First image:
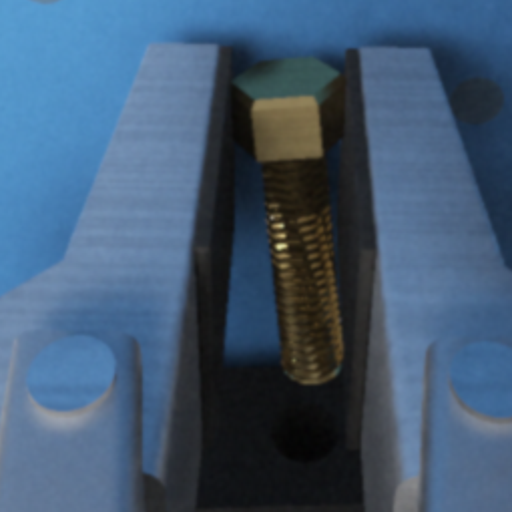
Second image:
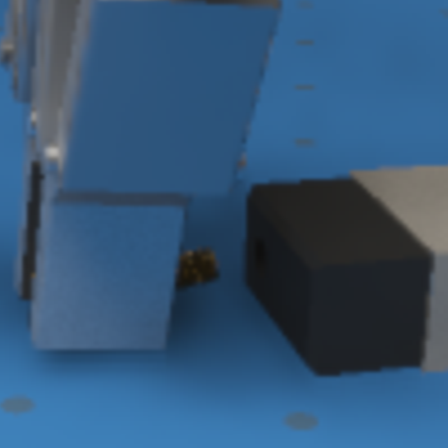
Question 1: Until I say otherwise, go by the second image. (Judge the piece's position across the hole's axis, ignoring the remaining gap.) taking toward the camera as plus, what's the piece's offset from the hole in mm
-1 mm

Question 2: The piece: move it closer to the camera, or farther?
Closer

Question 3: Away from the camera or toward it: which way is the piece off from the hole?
away

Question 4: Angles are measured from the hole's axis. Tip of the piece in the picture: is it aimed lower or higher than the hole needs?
higher

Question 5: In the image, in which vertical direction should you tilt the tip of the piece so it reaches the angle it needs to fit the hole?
Down

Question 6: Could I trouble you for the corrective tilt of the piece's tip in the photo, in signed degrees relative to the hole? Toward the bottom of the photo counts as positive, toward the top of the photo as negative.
+7°
